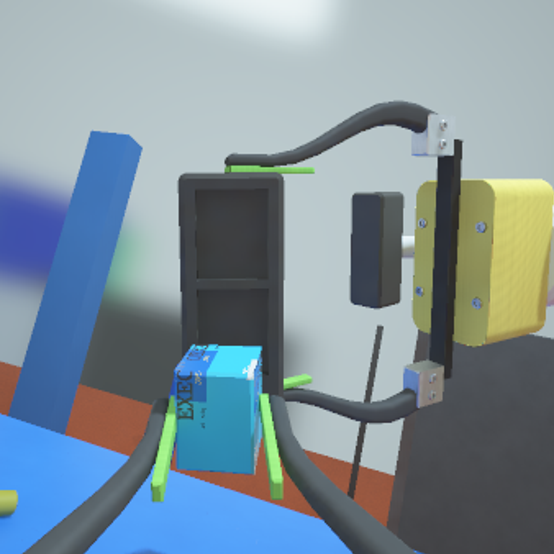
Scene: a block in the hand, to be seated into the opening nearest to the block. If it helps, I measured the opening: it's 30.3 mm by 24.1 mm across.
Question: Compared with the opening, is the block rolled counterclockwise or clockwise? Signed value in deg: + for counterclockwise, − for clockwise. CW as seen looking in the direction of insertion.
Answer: 0
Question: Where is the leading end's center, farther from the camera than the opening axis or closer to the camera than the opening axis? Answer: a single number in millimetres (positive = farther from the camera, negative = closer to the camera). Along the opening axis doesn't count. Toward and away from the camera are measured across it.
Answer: 8.4
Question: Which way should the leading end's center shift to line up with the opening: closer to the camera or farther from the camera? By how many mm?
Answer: Closer, 8.4 mm
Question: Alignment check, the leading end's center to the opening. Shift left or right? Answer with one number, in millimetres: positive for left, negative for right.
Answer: -2.2
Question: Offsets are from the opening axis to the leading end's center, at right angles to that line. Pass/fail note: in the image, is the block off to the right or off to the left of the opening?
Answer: Off to the left
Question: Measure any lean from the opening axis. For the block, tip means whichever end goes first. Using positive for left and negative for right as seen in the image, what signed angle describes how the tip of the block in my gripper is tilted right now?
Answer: -9°
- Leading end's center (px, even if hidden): [227, 388]
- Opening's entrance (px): [233, 332]
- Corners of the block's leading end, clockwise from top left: [196, 346], [259, 348], [259, 429], [197, 426]
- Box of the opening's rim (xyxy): [196, 288, 268, 376]
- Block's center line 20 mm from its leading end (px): [215, 419]
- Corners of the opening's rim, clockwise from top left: [196, 289], [268, 288], [268, 375], [198, 376]
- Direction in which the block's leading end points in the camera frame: [0.14, -0.12, 0.98]
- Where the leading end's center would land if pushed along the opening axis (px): [227, 356]
